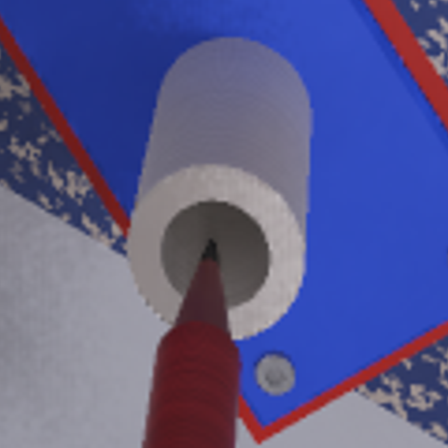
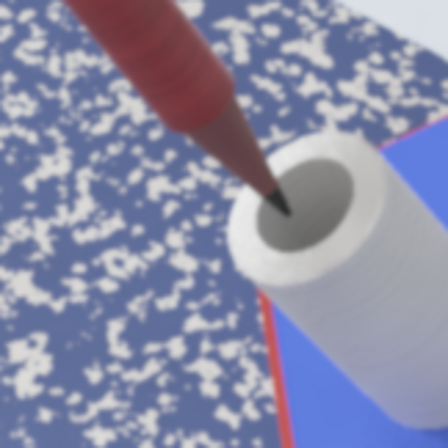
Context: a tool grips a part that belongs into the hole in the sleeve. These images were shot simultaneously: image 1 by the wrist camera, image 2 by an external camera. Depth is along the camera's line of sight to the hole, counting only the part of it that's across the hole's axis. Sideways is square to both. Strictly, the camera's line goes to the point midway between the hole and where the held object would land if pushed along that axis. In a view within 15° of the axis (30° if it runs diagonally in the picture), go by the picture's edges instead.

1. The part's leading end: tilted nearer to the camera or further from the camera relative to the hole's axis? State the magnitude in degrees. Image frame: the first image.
Nearer, 5 deg
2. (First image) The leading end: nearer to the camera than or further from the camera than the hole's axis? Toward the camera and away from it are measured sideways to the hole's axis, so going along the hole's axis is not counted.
Nearer
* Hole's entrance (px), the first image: (215, 255)
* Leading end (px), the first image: (211, 243)
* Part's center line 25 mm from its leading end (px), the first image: (192, 414)
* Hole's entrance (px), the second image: (304, 204)
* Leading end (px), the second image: (288, 214)
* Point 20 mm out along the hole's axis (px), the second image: (199, 92)
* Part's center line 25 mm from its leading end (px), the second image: (160, 52)
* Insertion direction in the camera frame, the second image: [0.50, 0.55, 0.67]
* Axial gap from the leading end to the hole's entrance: 1.9 mm
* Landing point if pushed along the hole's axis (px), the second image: (298, 224)
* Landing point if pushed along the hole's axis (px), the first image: (213, 233)
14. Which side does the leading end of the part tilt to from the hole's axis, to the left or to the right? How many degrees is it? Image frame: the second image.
Left, 4 deg
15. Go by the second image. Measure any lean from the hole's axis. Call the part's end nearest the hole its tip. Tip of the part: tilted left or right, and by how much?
Left by 4°
